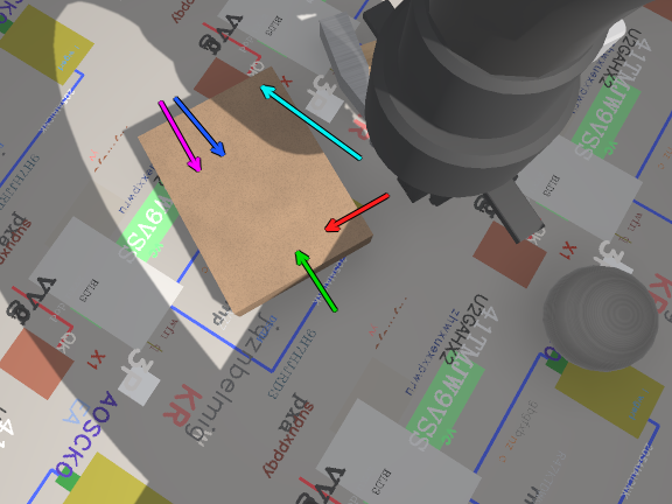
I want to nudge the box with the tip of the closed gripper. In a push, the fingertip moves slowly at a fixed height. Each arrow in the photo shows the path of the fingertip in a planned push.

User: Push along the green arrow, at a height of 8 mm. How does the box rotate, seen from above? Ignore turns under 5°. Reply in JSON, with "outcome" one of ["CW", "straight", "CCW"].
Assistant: {"outcome": "straight"}
